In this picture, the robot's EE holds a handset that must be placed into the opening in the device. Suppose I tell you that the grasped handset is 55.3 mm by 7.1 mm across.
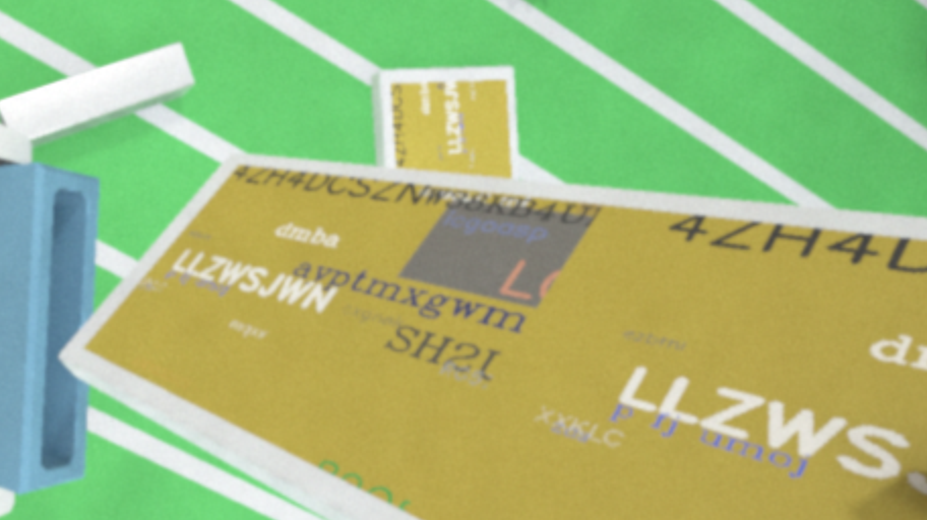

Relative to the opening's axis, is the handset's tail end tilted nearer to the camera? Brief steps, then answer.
If it were straight, the handset would be seen about 54° from end-on
It's seen about 43° from end-on
Its tail end leans 54 - 43 = 11° nearer to the camera, so its tip points further from the camera
=> yes
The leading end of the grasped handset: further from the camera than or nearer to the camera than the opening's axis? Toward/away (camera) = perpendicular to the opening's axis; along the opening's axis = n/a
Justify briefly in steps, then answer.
Tip at [155, 259], opening at [65, 330]
Gap along the axis ≈ 19.3 mm
Pushed straight in, it lands at [82, 259]
Its miss has a component of 13.1 px further from the camera
Scale that way ≈ 3.18 px/mm
Offset = 13.1 / 3.18 = 4.1 mm
=> further
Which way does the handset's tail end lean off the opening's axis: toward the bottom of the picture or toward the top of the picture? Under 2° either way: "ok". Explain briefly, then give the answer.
Tip at [155, 259]
50 mm back along its center line: [386, 327]
If it were straight, that would be at [427, 262]
The difference has a component of 67.9 px toward the bottom of the picture
At about 6.9 px/mm, that's 67.9 / 6.9 = 9.8 mm
Its tail end leans asin(9.8 / 50) = 11° that way, so its tip points toward the top of the picture
=> down
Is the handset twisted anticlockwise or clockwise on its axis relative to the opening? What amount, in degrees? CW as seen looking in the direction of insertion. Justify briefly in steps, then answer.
Across its tip, its midline runs from [68, 362] to [235, 166]
Matched to the opening, that would run from [128, 389] to [184, 121]
So it's rolled about 38° clockwise
=> 38° clockwise
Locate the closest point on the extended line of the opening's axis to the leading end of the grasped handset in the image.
[138, 337]
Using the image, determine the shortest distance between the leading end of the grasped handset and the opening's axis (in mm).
15.8
